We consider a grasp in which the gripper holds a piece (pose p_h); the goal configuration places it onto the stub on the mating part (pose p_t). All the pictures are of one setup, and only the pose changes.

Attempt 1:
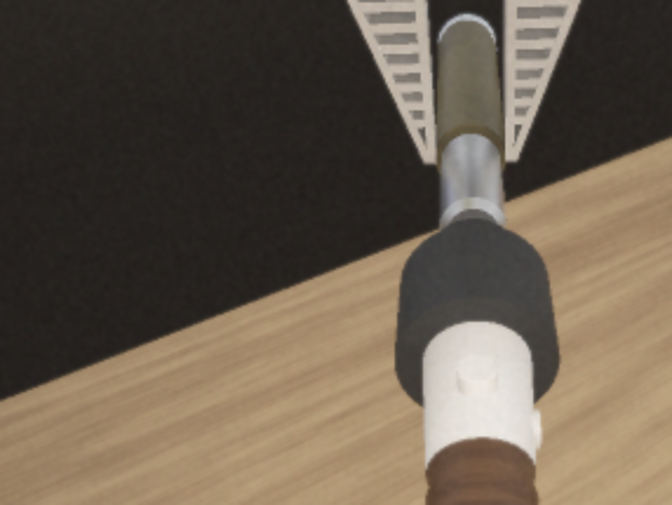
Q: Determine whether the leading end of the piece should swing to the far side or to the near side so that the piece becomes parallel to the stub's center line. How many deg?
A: 0 deg

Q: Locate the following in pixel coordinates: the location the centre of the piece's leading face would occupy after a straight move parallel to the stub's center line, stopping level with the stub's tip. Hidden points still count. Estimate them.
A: (472, 232)

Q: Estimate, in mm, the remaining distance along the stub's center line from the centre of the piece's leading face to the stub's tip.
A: 11.5 mm

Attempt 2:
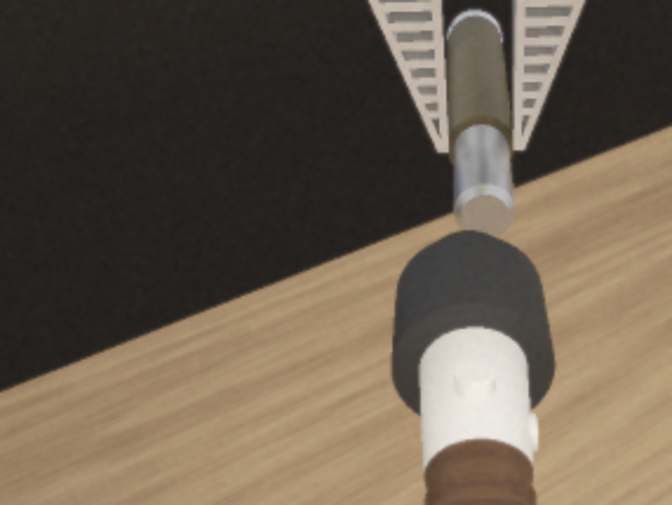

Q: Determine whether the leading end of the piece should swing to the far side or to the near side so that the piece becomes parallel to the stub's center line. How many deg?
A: Near side, 3 deg

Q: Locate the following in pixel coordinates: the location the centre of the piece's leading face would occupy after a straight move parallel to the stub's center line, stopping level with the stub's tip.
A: (466, 209)

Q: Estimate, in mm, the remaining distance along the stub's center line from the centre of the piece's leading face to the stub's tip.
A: 27.8 mm

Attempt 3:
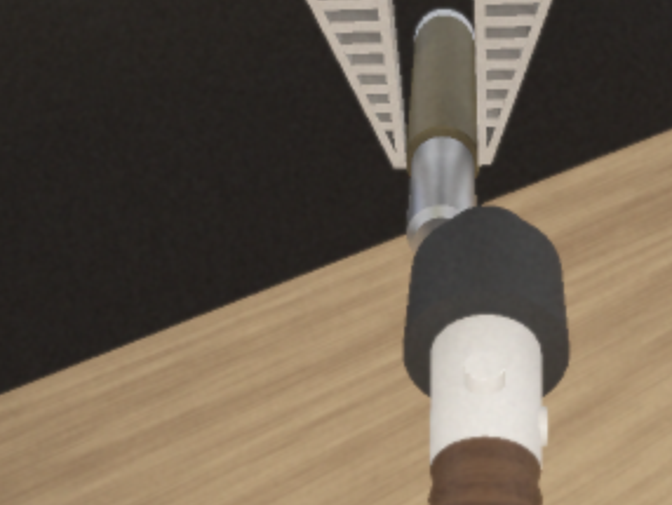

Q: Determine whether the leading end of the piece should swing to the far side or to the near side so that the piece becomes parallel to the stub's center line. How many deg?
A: Far side, 2 deg

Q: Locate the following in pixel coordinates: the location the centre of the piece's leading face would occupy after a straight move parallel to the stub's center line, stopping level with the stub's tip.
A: (486, 240)

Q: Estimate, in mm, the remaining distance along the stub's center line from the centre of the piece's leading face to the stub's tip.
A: 1.9 mm

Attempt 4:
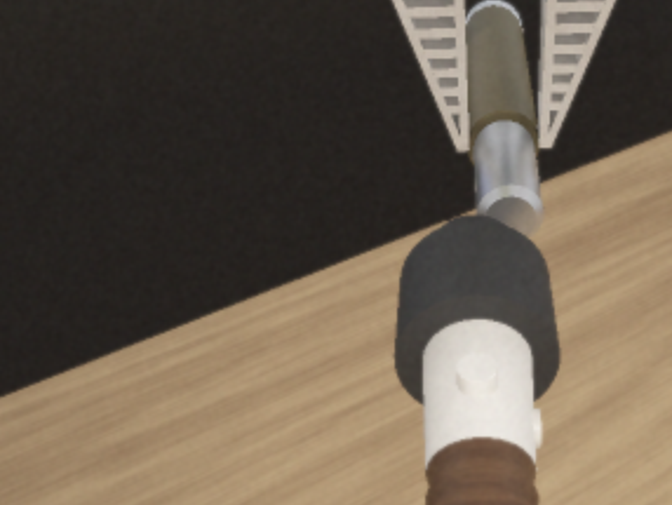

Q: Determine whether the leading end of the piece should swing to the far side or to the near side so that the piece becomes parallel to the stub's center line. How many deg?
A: 0 deg

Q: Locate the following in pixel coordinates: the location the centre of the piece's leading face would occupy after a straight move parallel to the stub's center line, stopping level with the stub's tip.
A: (472, 229)

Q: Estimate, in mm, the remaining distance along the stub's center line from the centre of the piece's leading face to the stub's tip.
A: 10.8 mm
